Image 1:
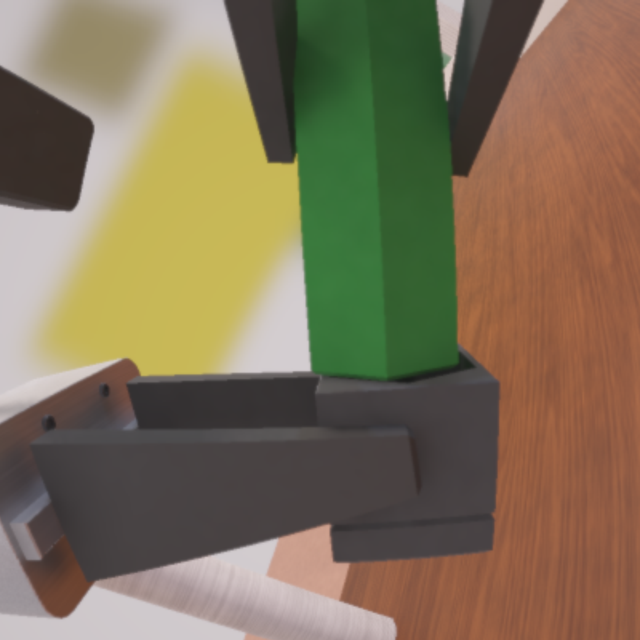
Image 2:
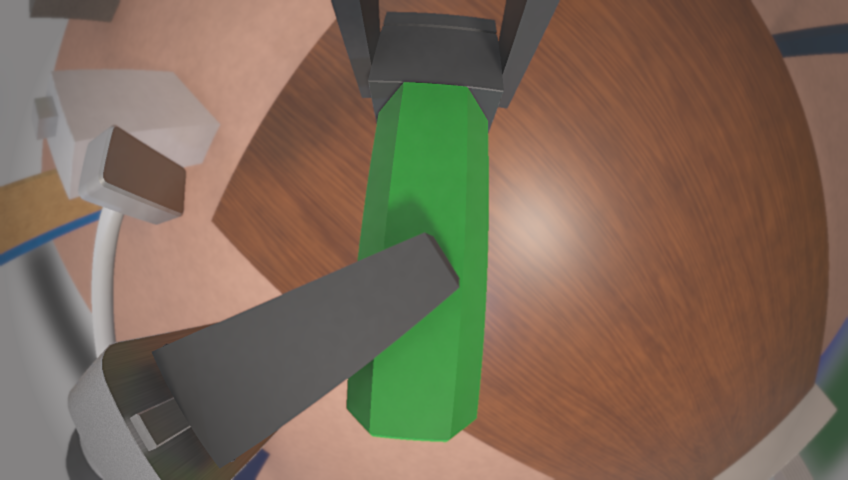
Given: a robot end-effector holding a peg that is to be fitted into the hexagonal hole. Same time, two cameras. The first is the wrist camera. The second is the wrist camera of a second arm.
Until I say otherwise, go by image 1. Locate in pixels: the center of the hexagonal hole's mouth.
[400, 362]
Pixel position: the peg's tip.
[383, 362]
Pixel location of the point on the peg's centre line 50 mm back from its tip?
[373, 170]
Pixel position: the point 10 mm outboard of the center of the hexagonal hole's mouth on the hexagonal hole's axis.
[398, 325]
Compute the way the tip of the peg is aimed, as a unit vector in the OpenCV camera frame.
[0.05, 0.96, 0.26]
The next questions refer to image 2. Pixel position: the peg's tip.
[433, 113]
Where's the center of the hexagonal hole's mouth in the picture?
[433, 119]
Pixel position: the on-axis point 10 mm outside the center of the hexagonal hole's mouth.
[431, 139]
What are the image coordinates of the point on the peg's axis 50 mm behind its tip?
[424, 241]
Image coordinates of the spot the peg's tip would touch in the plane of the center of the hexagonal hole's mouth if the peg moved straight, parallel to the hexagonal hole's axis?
[433, 112]
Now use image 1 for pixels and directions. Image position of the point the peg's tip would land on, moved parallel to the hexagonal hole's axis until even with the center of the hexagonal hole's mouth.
[383, 364]
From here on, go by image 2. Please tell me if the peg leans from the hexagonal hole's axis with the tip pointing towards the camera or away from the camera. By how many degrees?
Towards, 1.0 deg
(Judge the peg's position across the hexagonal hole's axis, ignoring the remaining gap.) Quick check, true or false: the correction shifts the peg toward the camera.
False
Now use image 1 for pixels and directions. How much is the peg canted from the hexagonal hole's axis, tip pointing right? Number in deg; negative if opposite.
-1.0
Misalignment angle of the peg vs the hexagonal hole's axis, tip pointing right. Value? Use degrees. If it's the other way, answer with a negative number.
-1.0
